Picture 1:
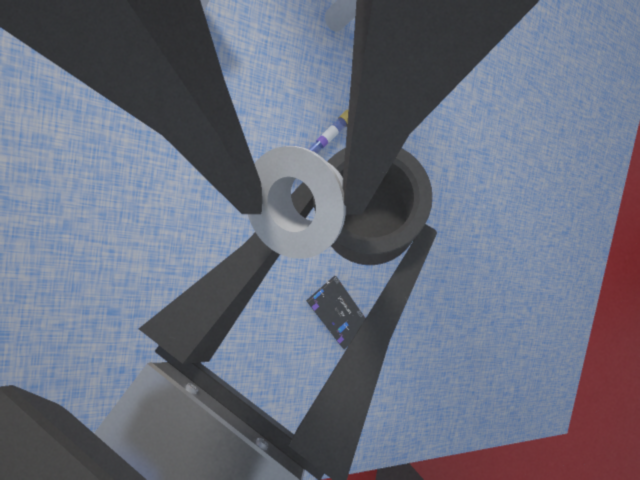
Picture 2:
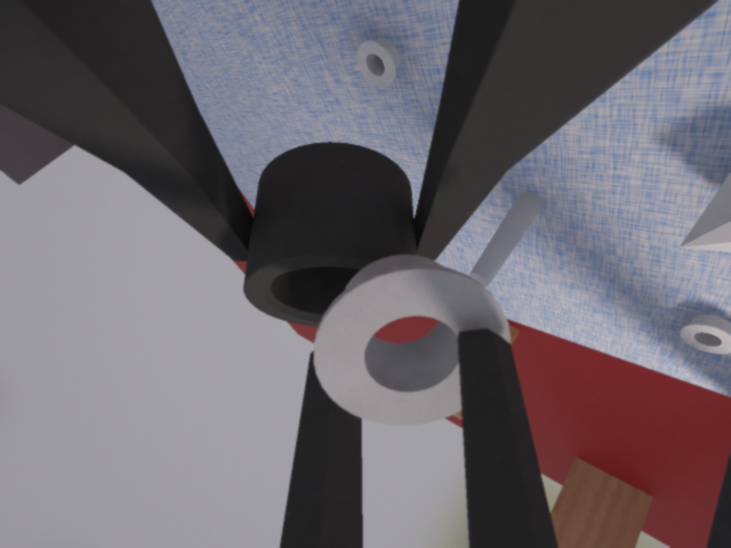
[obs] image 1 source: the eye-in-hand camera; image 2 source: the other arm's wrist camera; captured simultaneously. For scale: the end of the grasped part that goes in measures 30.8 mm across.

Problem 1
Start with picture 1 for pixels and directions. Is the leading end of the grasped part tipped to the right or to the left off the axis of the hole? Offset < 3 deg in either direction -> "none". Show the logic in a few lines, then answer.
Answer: Leading end at (312, 196)
10 mm back along its center line: (300, 201)
If it were straight, that would be at (309, 188)
The difference has a component of 10.5 px to the left
At about 2.61 px/mm, that's 10.5 / 2.61 = 4.0 mm
Its tail end leans asin(4.0 / 10) = 24° that way, so its leading end points to the right
Answer: right
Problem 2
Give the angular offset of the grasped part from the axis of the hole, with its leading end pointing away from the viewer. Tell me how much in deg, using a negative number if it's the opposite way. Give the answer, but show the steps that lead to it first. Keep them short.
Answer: Leading end at (312, 196)
10 mm back along its center line: (300, 201)
If it were straight, that would be at (309, 188)
The difference has a component of 10.0 px toward the viewer
At about 2.49 px/mm, that's 10.0 / 2.49 = 4.0 mm
Its tail end leans asin(4.0 / 10) = 24° that way, so its leading end points away from the viewer
Answer: 24
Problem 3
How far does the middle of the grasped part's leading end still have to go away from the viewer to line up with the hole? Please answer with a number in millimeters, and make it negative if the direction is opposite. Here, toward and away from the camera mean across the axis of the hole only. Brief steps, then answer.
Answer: Picture 1: leading end at (312, 196), hole at (371, 195)
Picture 2: leading end at (401, 310), hole at (332, 298)
Let g be the gap along the axis, d the offset away from picture 1's camera, and s the offset to the right in picture 1
s ≈ -24.5 mm
In picture 1 it looks -2.6 mm out along the axis: 0.32 g + 0.92 d + 0.23 s = -2.6
In picture 2 it looks 2.4 mm out along the axis: 0.92 g + 0.29 d + 0.28 s = 2.4
Solving: g = 10.1 mm, d = -0.2 mm
Answer: 0.2
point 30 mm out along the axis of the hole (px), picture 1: (374, 167)
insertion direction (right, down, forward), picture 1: [0.11, 0.20, 0.97]
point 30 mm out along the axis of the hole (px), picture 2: (328, 404)
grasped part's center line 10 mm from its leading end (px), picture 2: (407, 334)
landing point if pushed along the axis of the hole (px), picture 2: (399, 273)
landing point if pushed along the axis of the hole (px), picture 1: (315, 203)
